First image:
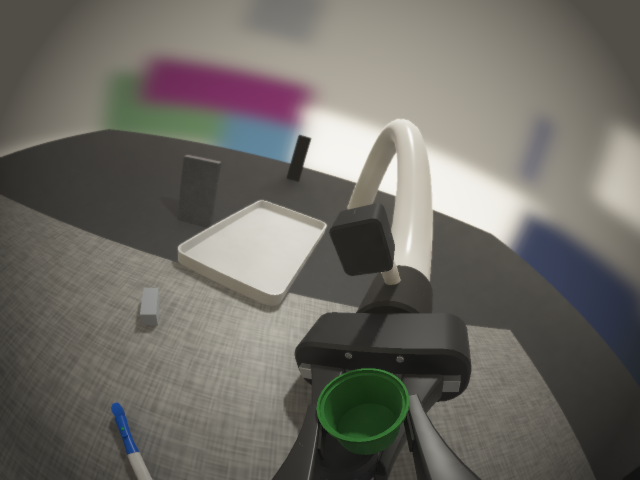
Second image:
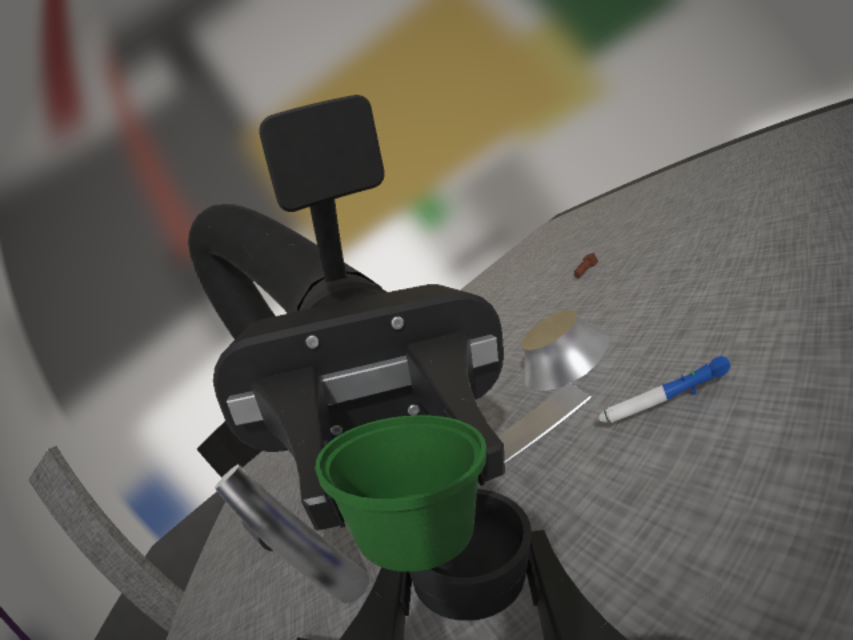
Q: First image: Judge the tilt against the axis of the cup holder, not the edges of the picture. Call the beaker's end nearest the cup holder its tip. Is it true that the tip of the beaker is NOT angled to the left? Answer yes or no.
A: yes
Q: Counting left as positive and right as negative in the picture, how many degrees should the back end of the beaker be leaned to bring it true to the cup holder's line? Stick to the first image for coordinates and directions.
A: -3°
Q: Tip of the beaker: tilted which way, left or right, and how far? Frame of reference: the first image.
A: 3° to the right
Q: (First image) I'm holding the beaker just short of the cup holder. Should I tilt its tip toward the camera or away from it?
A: Toward the camera.
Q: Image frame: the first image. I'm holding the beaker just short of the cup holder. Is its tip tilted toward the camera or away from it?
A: Away from the camera.
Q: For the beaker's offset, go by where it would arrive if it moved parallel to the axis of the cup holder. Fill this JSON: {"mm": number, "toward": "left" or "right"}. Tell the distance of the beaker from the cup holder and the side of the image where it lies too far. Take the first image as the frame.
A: {"mm": 13.8, "toward": "right"}
